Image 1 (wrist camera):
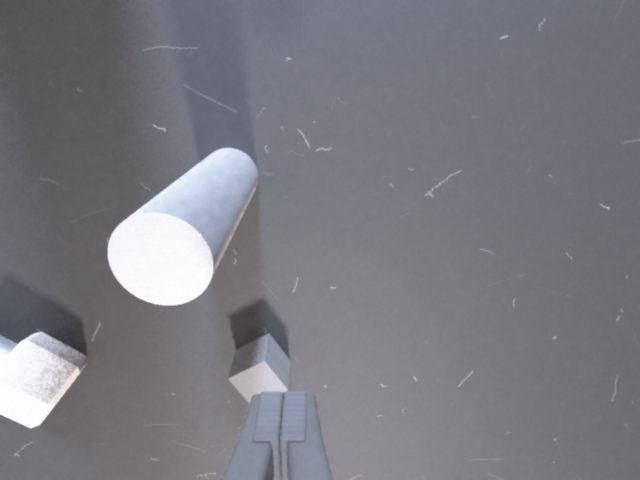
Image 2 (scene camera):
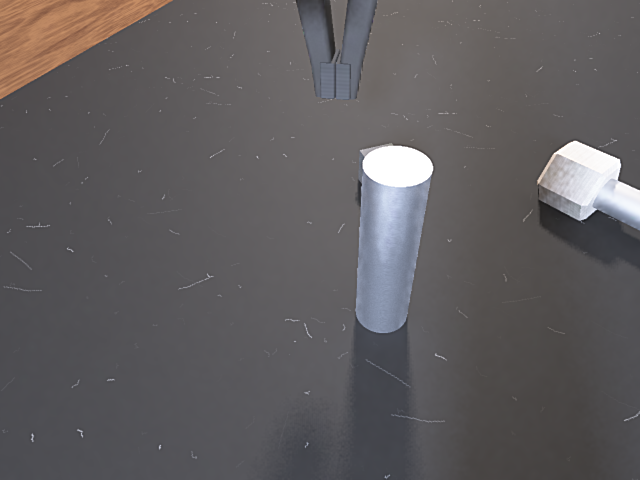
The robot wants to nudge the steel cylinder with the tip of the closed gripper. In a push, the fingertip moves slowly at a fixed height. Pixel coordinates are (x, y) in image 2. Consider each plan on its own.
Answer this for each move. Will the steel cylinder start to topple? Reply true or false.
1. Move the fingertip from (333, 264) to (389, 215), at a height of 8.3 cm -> true
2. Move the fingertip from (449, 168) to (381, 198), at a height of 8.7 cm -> true
